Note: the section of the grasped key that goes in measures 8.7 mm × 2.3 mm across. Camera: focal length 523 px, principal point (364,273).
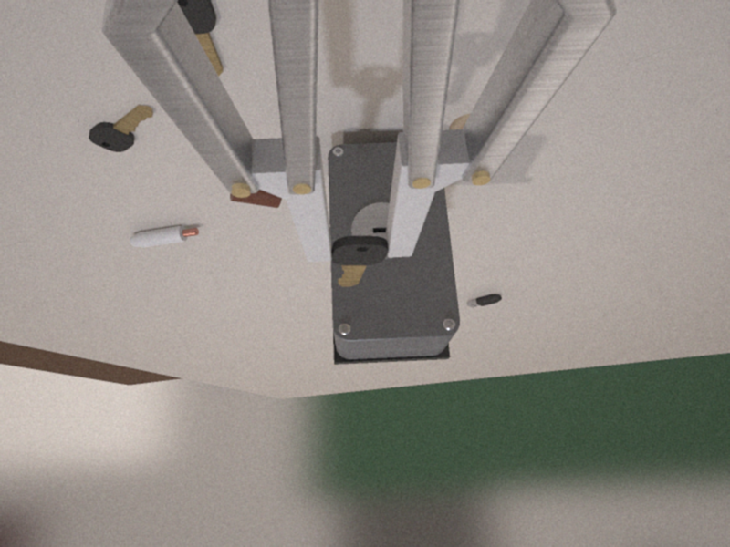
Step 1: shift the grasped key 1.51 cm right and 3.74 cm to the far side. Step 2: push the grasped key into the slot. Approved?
Not yet. Tilt the grasped key's rear end 9° left, pivoting on its leading end. Then make that move, and slide it straight in.
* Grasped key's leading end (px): (346,284)
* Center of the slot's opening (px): (382,230)
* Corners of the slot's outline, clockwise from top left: (372,227), (392,227), (392,232), (373,233)
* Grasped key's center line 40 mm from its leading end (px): (362,245)
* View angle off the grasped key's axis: 21°
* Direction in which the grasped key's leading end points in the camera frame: [-0.17, 0.35, 0.92]
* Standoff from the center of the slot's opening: 2.57 cm
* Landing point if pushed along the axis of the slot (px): (347,302)
